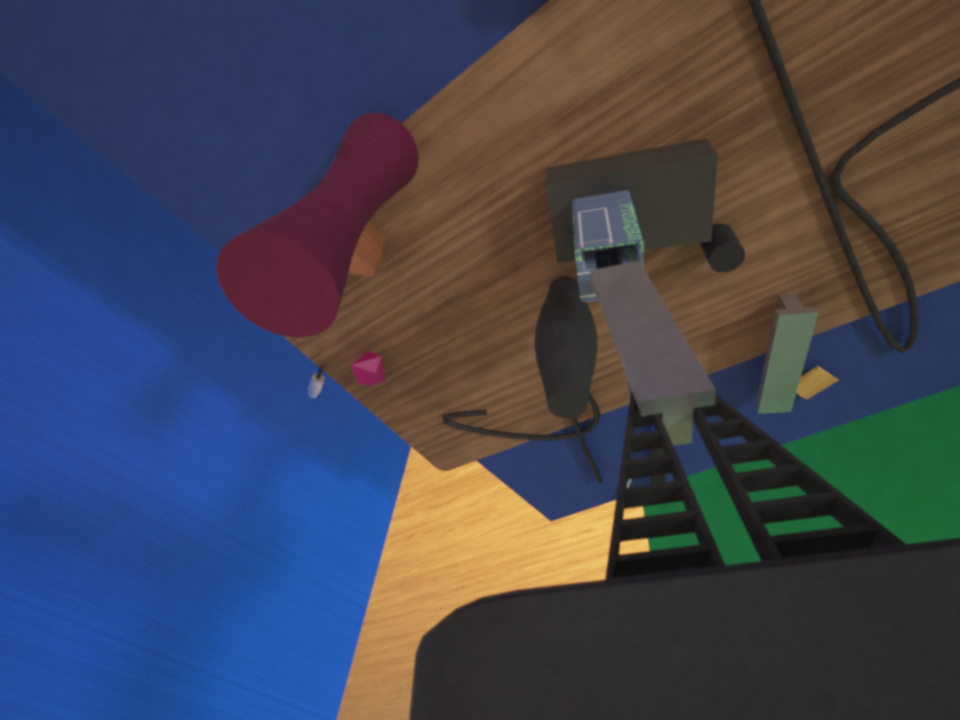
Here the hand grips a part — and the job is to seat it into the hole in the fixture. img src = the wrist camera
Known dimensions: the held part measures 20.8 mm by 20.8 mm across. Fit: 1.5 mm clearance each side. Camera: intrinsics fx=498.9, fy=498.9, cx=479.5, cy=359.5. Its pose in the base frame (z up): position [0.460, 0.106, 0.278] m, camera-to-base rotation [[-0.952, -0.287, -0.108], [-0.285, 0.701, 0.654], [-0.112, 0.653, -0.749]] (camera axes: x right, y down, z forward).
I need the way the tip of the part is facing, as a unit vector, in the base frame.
[0.08, 0.11, -0.99]
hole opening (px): x=610, y=272
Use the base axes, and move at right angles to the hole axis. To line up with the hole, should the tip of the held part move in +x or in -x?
+x
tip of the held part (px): x=615, y=287
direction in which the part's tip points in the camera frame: [0.00, -0.59, 0.80]
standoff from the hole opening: 11.4 mm
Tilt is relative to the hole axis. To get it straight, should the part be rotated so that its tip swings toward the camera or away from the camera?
Toward the camera
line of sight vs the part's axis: 32°
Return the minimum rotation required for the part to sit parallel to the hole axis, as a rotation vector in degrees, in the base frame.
[-6, 5, 0]
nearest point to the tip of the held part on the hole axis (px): x=612, y=286
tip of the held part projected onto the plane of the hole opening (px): x=613, y=273
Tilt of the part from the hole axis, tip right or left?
left
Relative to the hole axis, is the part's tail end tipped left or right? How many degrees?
right, 8°
